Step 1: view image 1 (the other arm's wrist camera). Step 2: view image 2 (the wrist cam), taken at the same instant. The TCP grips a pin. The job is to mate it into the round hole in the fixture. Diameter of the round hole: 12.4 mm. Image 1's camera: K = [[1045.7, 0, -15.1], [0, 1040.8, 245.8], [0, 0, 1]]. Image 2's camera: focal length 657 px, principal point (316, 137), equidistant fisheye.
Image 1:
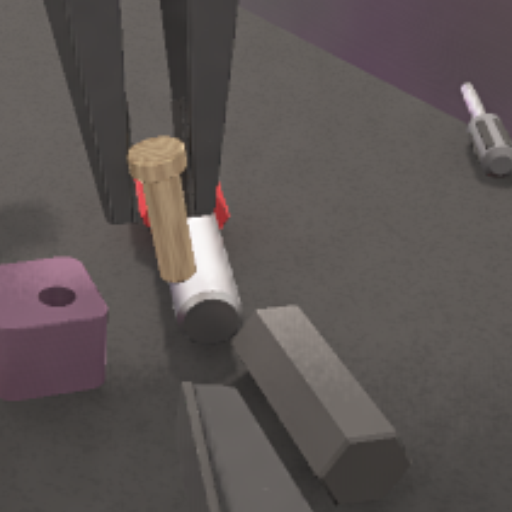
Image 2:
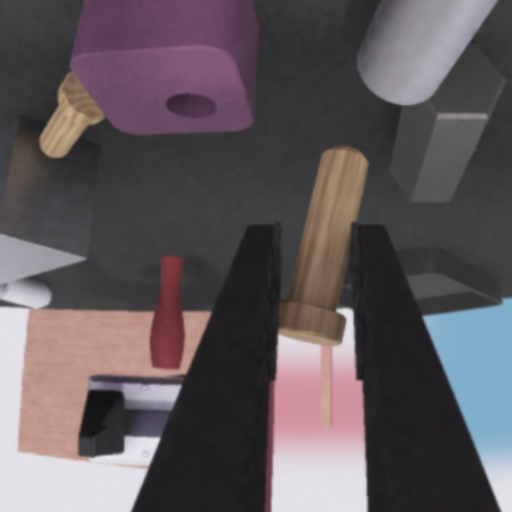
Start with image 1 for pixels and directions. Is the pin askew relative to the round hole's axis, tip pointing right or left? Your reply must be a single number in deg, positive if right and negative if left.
+12
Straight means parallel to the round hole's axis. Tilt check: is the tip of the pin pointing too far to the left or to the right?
right
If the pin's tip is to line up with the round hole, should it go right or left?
Left
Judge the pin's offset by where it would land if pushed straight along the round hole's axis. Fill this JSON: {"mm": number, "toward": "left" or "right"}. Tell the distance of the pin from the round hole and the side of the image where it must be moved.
{"mm": 38.2, "toward": "left"}
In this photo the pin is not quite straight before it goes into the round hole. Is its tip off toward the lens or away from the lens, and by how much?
Away from the lens, 4°
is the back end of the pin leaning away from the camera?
no
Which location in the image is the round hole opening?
(57, 296)
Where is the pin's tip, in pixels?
(179, 276)
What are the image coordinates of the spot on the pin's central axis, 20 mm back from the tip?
(169, 223)
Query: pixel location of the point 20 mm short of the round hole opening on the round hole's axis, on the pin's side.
(57, 242)
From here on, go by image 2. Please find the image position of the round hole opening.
(191, 106)
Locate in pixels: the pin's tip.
(346, 152)
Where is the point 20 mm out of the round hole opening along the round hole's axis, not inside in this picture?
(184, 184)
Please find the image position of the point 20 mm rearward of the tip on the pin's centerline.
(329, 230)
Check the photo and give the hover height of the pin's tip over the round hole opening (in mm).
8.4
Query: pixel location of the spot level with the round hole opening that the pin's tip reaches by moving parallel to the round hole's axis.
(346, 121)
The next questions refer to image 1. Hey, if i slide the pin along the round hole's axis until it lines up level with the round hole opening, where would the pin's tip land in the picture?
(177, 298)
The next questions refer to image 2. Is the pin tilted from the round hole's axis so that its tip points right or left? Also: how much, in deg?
13° right
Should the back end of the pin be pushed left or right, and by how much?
Right, 13°
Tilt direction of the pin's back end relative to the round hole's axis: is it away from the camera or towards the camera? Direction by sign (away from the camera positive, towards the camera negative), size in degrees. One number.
+1
